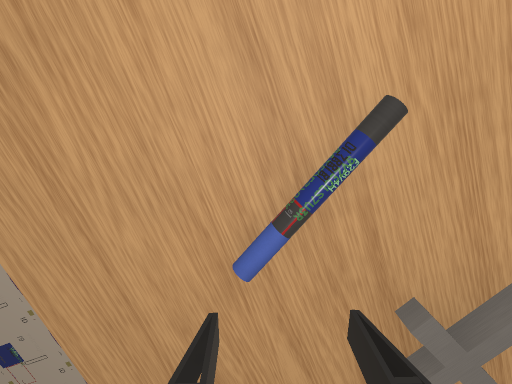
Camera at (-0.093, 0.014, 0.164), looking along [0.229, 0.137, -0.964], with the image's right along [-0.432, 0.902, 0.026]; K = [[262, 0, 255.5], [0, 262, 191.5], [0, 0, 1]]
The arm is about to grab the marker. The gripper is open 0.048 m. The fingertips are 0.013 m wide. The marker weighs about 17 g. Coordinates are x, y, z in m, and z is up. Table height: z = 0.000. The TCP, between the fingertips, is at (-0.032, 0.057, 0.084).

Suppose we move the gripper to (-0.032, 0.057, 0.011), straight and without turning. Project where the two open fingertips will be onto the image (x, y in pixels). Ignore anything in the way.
(231, 239) and (306, 238)

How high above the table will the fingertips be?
0.011 m

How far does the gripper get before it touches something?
All the way

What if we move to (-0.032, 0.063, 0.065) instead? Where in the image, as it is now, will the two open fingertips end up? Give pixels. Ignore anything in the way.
(236, 298) and (344, 296)

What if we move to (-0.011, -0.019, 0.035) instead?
(80, 236) and (172, 235)

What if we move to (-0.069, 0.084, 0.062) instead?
(316, 245) and (425, 243)

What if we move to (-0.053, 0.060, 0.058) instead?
(250, 249) and (356, 247)
